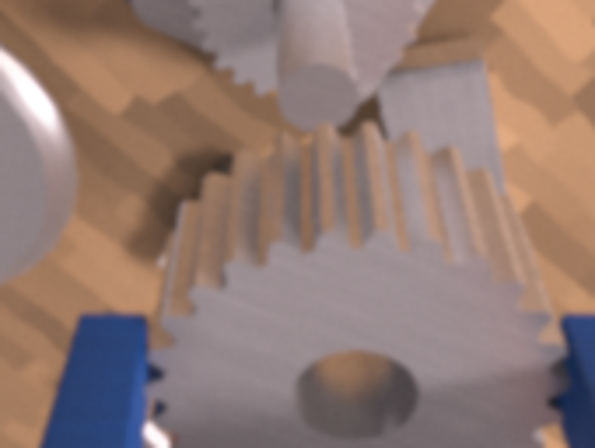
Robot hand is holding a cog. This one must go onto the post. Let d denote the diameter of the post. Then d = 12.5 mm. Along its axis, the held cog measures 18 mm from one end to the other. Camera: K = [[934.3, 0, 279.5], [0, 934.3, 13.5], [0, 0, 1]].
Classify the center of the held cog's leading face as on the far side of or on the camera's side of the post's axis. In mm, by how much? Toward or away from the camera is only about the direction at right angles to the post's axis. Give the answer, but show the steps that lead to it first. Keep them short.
Leading end at x=347, y=274, post at x=318, y=98
Gap along the axis ≈ 36.1 mm
Pushed straight on, it lands at x=326, y=108
Its miss has a component of 10.7 px away from the camera
Scale that way ≈ 5.42 px/mm
Offset = 10.7 / 5.42 = 2.0 mm
Answer: far side, 2.0 mm

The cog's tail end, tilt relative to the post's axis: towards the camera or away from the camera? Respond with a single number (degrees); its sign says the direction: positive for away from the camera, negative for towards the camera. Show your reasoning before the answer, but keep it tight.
If it were straight, the cog would be seen about 44° from end-on
It's seen about 42° from end-on
Its tail end leans 44 - 42 = 2° towards the camera, so its leading end points away from the camera
Answer: -2

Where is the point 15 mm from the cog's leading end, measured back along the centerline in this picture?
x=353, y=372

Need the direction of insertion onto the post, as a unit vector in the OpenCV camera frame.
[-0.02, -0.47, 0.88]

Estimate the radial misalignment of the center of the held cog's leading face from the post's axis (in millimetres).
2.2 mm
